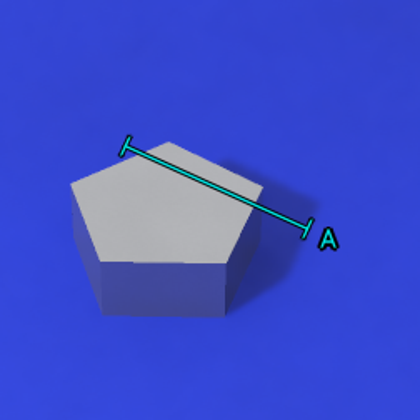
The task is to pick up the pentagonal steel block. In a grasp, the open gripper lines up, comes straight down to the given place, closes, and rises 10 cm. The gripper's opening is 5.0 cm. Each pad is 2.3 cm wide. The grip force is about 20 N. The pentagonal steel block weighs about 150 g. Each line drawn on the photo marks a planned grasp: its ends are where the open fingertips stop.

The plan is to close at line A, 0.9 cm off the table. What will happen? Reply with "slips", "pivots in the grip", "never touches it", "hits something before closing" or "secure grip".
secure grip
